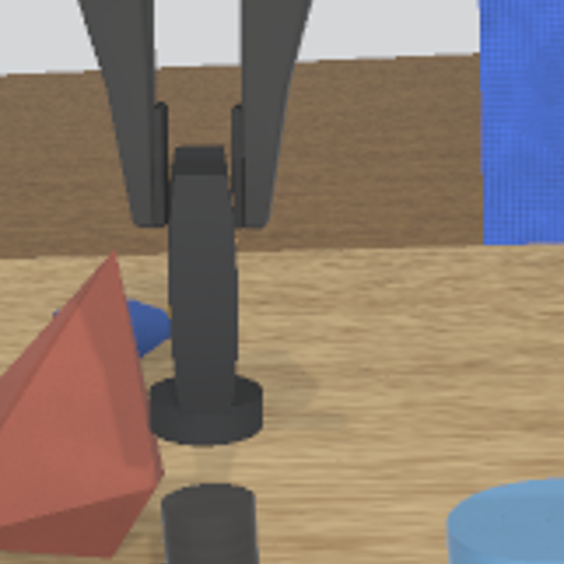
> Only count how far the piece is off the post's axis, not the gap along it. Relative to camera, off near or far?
Far
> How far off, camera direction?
15 mm too far from the camera.
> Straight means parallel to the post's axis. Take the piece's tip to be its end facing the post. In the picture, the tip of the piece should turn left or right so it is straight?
right
